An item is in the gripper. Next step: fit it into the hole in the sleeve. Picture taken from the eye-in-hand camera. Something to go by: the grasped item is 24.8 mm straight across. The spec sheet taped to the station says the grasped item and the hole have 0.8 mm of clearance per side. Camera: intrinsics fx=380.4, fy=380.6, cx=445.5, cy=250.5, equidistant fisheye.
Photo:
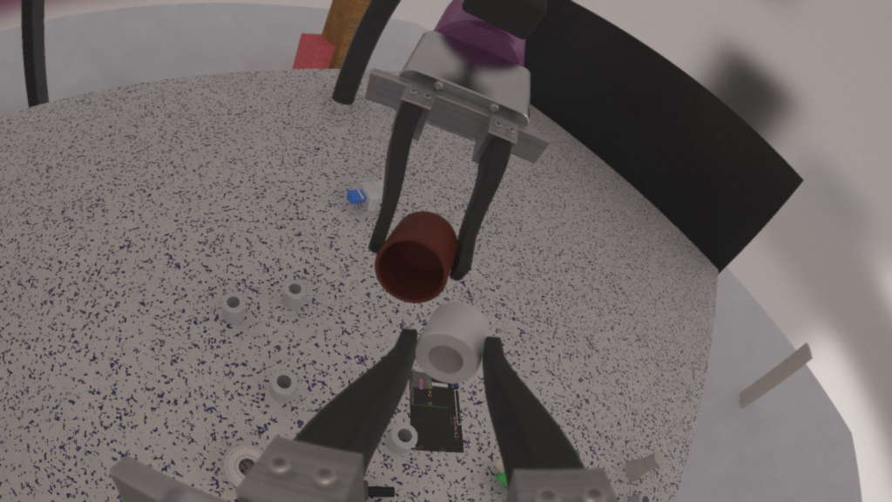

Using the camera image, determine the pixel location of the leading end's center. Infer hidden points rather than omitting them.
x=459, y=328
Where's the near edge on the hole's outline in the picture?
x=418, y=242
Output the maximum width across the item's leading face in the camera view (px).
60 px
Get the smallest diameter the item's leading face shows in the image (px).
48 px
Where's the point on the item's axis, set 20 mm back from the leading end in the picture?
x=446, y=358
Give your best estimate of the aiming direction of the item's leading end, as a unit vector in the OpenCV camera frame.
[0.27, -0.39, 0.88]
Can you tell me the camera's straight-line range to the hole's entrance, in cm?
14.9 cm
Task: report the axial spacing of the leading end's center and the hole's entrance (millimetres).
3 mm
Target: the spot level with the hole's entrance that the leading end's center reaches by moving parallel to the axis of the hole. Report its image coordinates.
x=460, y=324
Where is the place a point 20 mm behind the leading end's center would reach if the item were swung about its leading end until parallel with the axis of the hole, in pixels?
x=452, y=360
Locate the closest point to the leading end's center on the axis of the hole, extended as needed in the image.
x=408, y=274
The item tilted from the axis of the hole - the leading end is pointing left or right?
right
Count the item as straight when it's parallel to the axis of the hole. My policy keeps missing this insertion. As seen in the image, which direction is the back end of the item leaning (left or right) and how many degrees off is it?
Left, 7 degrees
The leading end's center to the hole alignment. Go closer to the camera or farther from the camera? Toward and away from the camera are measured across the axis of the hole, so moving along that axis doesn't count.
closer
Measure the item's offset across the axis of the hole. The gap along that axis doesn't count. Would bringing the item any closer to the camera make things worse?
No
